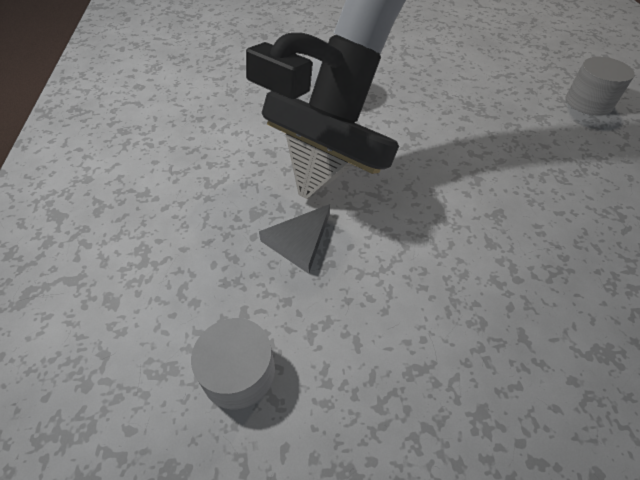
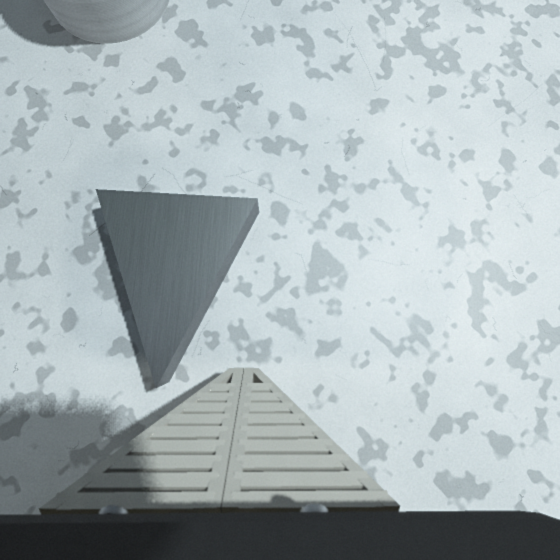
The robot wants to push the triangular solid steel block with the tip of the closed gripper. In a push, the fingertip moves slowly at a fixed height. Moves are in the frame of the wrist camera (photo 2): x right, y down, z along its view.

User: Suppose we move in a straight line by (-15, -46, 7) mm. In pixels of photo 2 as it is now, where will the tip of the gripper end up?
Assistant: (205, 239)

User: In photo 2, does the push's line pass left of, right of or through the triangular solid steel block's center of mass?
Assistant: Right of it

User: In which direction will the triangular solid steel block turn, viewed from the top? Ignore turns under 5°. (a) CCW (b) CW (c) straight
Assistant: a
